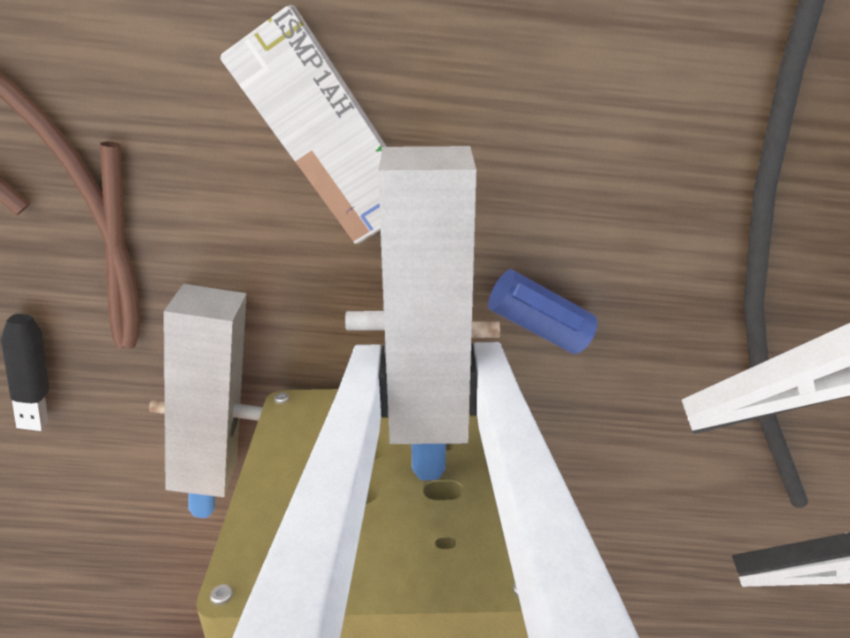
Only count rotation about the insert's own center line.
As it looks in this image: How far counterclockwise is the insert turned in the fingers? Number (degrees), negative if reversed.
0
